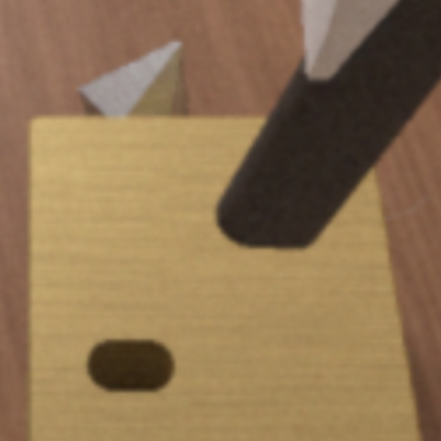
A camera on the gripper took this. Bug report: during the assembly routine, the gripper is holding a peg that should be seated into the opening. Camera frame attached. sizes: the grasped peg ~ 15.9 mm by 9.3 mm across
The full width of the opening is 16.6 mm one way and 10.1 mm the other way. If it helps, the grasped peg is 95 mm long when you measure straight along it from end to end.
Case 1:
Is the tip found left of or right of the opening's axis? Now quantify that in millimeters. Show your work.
Tip at (266, 221), opening at (130, 365)
Gap along the axis ≈ 63.4 mm
Pushed straight in, it lands at (213, 365)
Its miss has a component of 79.3 px right
Scale that way ≈ 5.44 px/mm
Offset = 79.3 / 5.44 = 14.6 mm
Final answer: Right, 14.6 mm
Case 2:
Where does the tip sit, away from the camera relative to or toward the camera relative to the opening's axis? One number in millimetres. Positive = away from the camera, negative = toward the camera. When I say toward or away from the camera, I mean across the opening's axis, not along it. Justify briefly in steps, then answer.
Tip at (266, 221), opening at (130, 365)
Gap along the axis ≈ 63.4 mm
Pushed straight in, it lands at (213, 365)
Its miss has a component of 26.7 px away from the camera
Scale that way ≈ 5.16 px/mm
Offset = 26.7 / 5.16 = 5.2 mm
Final answer: +5.2
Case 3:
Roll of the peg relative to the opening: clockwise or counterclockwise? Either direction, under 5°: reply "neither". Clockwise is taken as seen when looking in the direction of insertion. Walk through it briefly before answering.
Across its tip, its midline runs from (218, 218) to (314, 224)
Matched to the opening, that would run from (218, 218) to (314, 224)
So it's rolled about 0°
Final answer: neither
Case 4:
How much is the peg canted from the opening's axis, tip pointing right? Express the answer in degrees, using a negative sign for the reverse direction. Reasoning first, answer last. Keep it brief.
Tip at (266, 221)
50 mm back along its center line: (394, 33)
If it were straight, that would be at (336, 33)
The difference has a component of 56.6 px right
At about 9.1 px/mm, that's 56.6 / 9.1 = 6.2 mm
Its rear end leans asin(6.2 / 50) = 7° that way, so its tip points left
Final answer: -7
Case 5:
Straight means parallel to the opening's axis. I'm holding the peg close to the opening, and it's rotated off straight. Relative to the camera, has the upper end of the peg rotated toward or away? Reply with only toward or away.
away
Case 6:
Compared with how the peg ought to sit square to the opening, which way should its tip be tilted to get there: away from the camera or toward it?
Away from the camera
